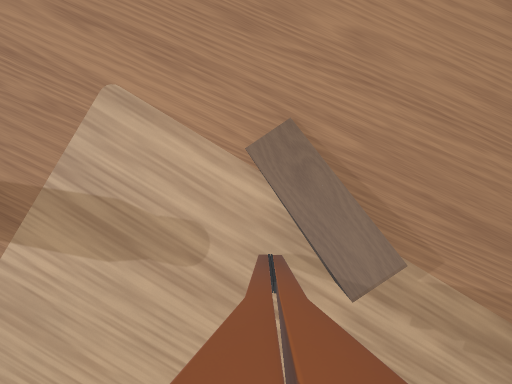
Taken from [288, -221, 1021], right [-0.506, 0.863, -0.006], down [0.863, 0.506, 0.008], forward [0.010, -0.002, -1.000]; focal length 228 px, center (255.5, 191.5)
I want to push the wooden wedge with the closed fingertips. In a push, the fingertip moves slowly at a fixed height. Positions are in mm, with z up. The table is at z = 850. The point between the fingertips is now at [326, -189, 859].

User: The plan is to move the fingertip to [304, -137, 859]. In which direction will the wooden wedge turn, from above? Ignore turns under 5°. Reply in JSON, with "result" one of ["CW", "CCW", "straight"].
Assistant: {"result": "CCW"}
